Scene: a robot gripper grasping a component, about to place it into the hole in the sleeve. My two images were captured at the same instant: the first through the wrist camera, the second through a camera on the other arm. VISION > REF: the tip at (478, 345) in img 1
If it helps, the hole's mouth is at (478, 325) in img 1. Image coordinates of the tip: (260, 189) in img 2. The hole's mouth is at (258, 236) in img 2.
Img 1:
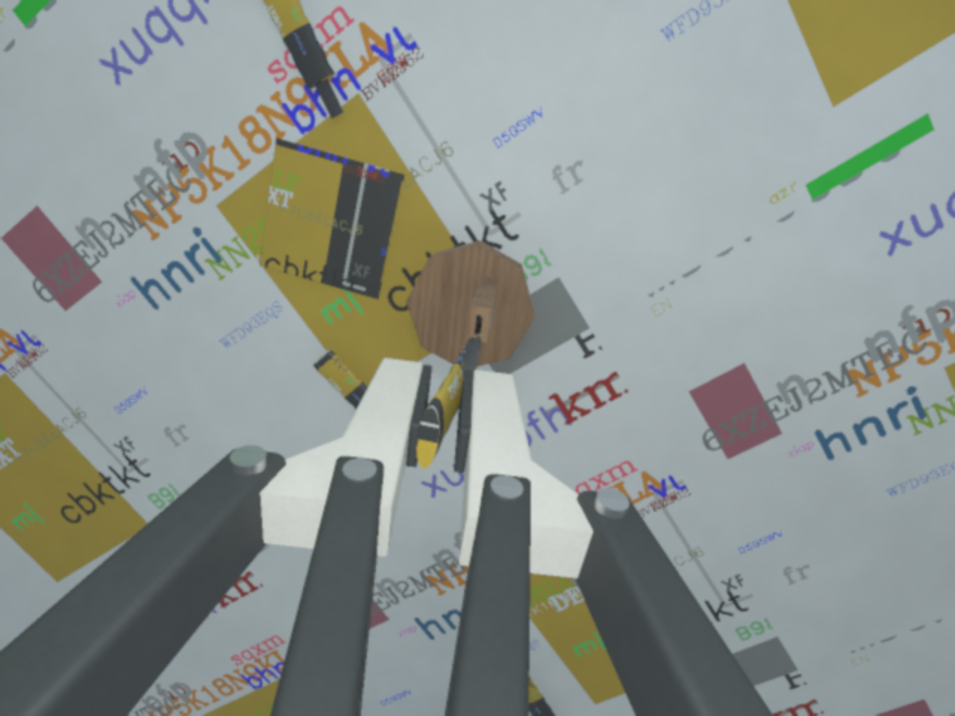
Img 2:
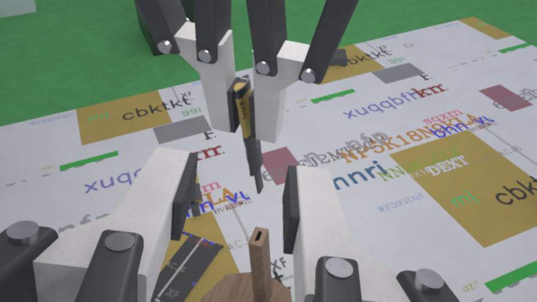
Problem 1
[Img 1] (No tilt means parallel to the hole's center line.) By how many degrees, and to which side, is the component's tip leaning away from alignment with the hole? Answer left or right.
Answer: 5 degrees, right
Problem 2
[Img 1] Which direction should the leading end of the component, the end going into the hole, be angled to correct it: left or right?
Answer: left
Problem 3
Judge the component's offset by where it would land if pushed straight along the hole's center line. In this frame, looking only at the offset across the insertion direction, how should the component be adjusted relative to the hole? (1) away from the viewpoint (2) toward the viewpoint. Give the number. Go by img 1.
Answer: 1
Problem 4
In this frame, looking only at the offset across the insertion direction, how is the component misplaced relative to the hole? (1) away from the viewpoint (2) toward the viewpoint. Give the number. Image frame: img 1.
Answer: 2
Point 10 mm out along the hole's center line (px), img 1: (476, 334)
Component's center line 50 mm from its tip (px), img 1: (432, 430)
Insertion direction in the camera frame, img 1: [0.08, -0.33, 0.94]
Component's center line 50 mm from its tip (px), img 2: (243, 89)
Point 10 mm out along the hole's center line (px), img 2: (257, 221)
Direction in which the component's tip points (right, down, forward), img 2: [0.12, 0.79, 0.60]
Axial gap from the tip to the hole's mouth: 27.8 mm
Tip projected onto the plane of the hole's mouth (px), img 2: (263, 233)
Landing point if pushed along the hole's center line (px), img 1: (485, 318)
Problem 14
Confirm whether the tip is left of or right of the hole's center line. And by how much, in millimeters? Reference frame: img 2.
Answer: Right, 2.6 mm
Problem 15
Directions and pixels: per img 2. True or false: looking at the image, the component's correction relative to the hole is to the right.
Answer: False
